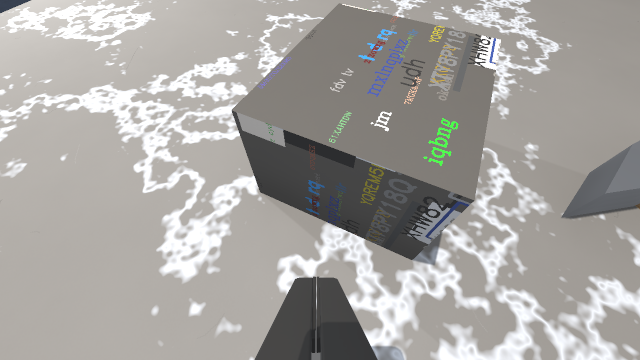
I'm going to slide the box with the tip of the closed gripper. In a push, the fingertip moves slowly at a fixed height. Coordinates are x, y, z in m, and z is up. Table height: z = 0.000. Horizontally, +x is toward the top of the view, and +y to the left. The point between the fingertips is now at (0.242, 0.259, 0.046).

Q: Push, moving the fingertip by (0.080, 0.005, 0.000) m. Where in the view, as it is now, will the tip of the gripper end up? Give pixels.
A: (307, 115)

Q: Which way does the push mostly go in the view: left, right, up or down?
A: up

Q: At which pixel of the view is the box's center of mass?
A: (372, 121)

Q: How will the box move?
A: It slides, and turns clockwise by about 20° (seen from above).

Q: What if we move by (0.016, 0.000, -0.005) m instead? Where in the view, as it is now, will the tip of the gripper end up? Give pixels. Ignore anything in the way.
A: (316, 241)

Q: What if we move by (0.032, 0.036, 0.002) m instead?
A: (225, 195)

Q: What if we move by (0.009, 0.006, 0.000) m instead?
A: (298, 255)
